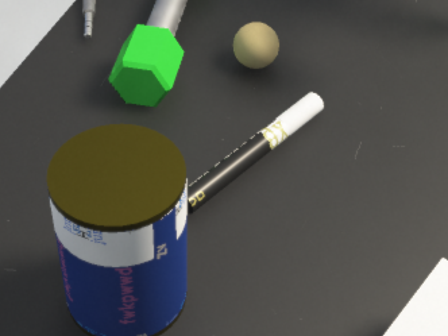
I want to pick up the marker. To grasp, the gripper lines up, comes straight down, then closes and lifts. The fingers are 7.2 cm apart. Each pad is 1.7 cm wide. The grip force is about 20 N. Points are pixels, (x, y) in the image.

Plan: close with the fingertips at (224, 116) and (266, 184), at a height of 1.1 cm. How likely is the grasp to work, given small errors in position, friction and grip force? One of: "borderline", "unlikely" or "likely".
borderline
